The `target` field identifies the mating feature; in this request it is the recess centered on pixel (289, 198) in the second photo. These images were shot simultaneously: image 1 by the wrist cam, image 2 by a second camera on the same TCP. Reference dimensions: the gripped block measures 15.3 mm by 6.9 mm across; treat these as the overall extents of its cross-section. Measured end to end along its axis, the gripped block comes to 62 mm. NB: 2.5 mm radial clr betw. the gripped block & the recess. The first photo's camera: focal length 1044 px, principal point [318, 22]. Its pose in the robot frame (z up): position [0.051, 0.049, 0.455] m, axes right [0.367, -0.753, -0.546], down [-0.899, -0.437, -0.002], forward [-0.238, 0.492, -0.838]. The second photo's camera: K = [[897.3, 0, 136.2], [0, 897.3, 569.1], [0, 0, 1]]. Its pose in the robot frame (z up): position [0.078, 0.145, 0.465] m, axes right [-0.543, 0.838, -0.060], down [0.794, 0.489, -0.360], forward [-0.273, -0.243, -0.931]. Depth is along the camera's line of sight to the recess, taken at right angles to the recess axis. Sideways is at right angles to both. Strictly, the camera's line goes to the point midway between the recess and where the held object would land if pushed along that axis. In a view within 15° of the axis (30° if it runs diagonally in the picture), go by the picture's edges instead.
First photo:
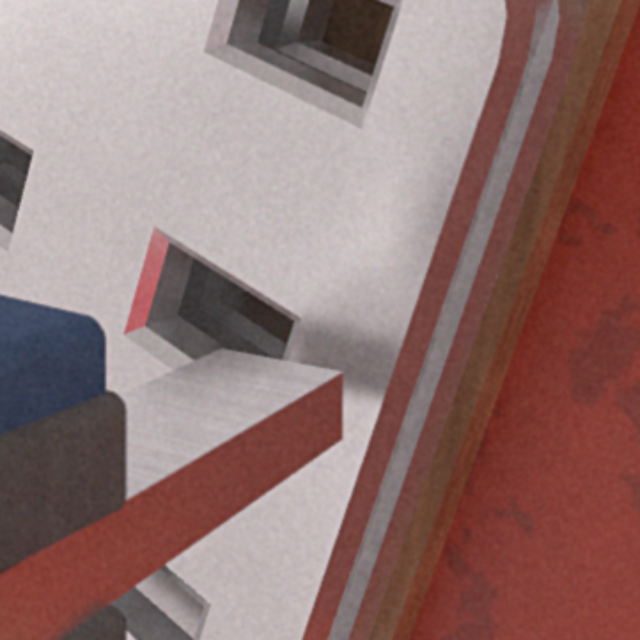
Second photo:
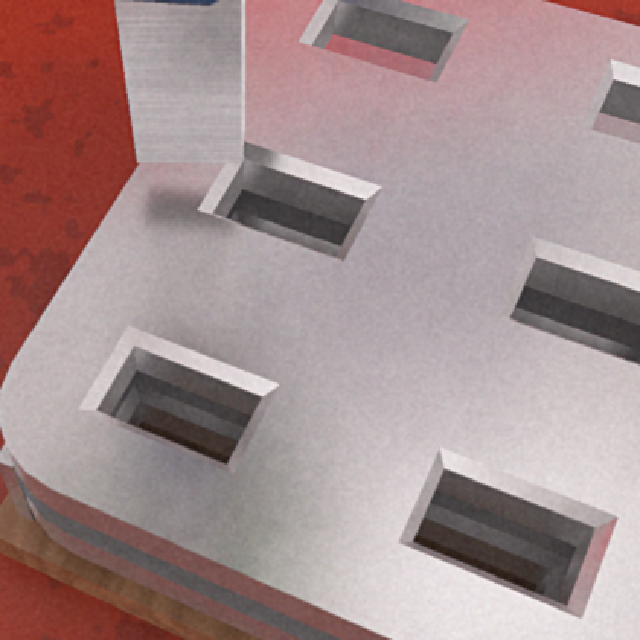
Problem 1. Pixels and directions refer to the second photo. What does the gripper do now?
Swing the gripped block's tail end 3° right, pivoting on its tip. Roll it 20° clockwise, as seen from its tail end. Move the gripped block 15.1 mm right and 3.4 mm toward the camera. Then slide it straight in.
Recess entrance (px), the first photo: [207, 327]
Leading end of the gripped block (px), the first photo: [279, 392]
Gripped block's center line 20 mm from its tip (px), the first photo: [161, 459]
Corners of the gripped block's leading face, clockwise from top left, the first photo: [221, 348], [342, 371], [342, 439], [221, 411]
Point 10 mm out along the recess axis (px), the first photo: [150, 348]
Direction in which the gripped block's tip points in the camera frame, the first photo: [0.50, 0.00, 0.86]
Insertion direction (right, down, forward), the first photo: [0.55, 0.00, 0.84]
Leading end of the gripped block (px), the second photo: [191, 144]
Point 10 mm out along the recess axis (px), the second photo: [296, 145]
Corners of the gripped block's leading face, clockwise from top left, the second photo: [142, 126], [245, 126], [241, 163], [137, 162]
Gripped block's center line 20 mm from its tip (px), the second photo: [182, 17]
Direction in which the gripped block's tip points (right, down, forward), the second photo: [0.11, 0.36, 0.93]
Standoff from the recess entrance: 6.5 mm
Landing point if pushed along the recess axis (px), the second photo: [191, 178]
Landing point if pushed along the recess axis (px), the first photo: [313, 375]
